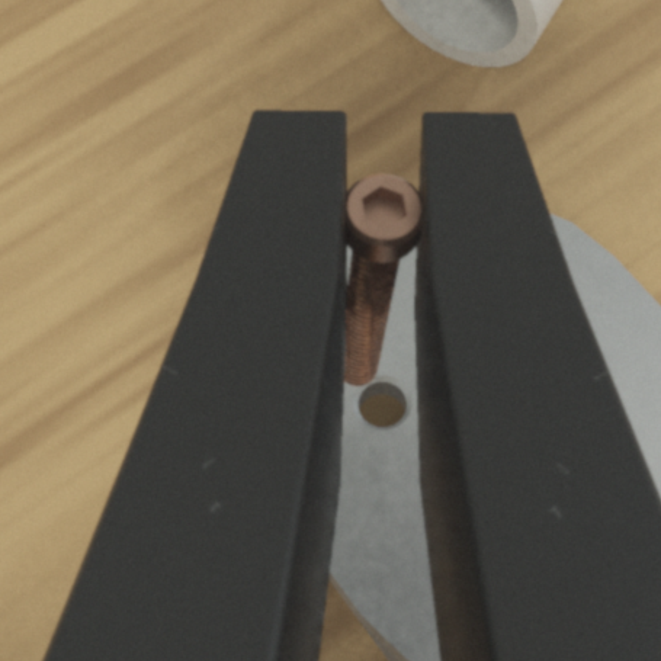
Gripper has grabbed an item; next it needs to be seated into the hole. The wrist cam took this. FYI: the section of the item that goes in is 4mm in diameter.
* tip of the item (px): (357,368)
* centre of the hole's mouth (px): (382,402)
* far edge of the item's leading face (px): (357,349)
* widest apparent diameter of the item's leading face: 40 px
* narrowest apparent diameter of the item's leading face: 37 px
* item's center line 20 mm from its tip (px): (372,274)
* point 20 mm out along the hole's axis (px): (385,318)
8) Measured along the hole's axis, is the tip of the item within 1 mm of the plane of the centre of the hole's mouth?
no
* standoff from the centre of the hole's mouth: 8.5 mm
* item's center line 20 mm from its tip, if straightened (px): (356,272)
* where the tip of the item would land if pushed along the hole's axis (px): (357,401)
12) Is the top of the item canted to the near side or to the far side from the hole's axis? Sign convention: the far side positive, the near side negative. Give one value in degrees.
0
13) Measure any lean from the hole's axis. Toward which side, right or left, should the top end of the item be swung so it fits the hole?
left
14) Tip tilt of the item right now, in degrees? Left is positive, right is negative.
+4°
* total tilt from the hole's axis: 4 degrees
